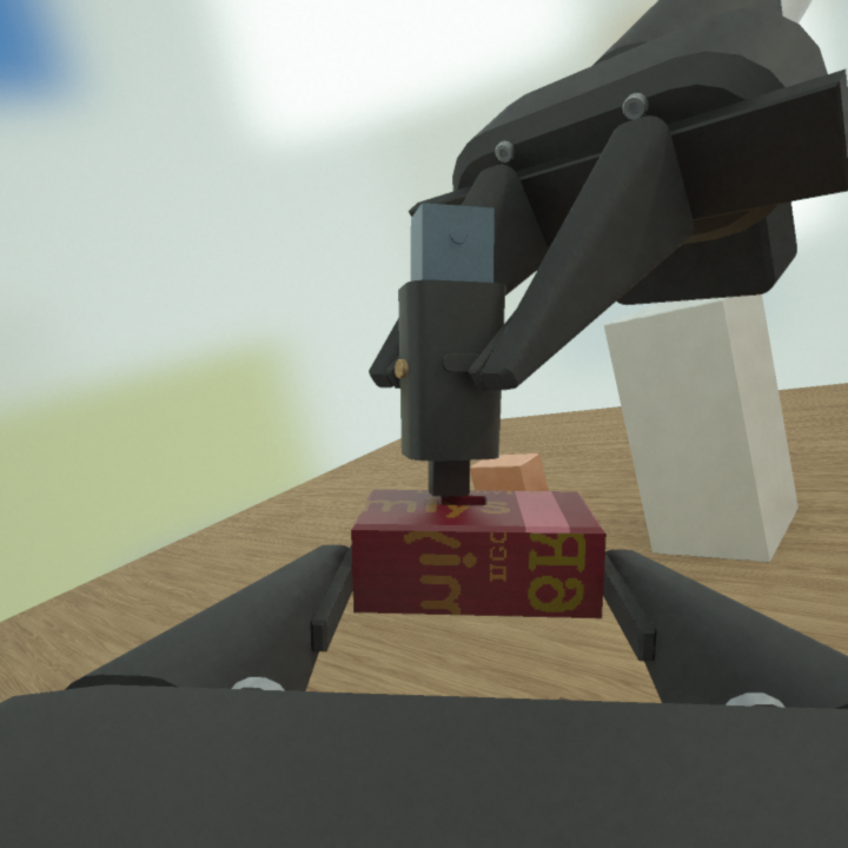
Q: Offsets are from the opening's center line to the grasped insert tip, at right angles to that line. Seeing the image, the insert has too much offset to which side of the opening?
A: The left
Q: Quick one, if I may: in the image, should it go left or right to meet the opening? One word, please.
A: right
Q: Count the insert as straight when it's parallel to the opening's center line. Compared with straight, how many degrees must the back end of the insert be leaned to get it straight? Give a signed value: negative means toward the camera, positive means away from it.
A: -6°
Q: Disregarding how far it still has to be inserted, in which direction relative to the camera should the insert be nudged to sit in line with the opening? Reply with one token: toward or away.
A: toward
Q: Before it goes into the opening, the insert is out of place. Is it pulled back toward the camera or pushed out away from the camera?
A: Pushed out
